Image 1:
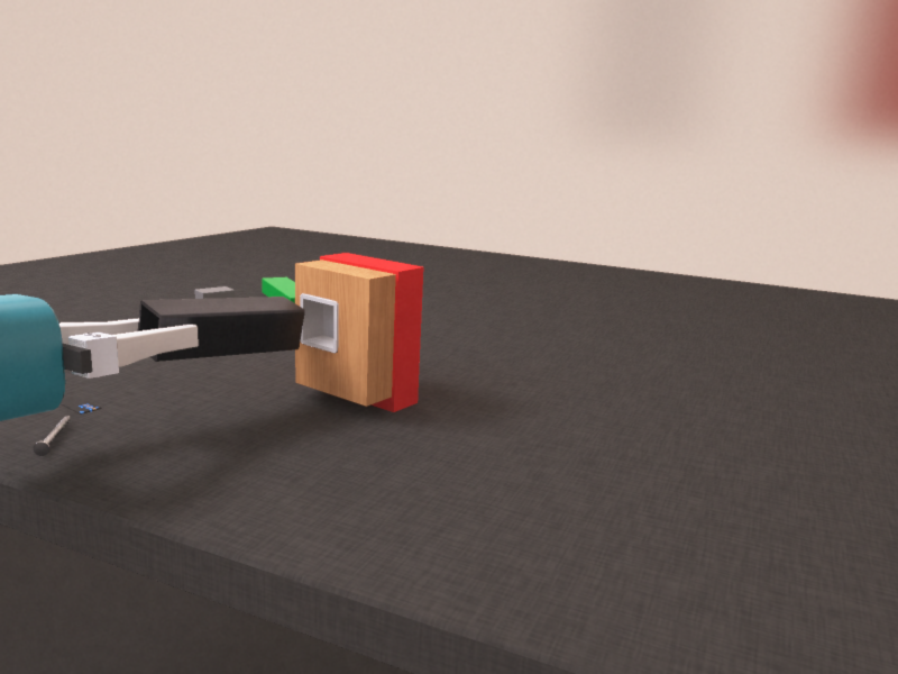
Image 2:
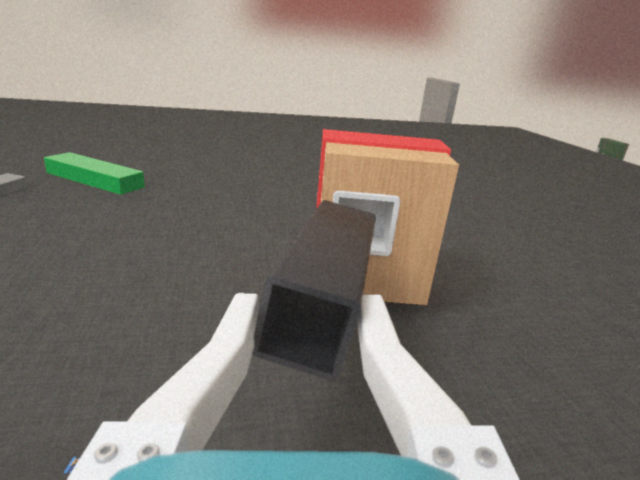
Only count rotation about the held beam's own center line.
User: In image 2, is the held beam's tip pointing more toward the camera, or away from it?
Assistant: Away
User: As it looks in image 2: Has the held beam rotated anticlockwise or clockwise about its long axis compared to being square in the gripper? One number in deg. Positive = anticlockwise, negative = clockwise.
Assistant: -13.5
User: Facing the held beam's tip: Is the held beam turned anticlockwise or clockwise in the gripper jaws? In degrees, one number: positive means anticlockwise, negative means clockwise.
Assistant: 13.5
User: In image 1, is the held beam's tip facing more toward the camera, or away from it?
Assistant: Away
